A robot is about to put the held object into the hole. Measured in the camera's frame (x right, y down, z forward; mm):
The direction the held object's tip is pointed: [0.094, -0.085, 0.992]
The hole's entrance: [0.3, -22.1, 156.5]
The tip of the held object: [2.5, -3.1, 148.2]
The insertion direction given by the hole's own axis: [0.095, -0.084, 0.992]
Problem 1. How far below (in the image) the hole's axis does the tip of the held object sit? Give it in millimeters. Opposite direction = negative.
18.2
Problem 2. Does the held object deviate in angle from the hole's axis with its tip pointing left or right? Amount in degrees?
Left, 0.1 degrees
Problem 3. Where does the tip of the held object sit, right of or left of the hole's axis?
Right
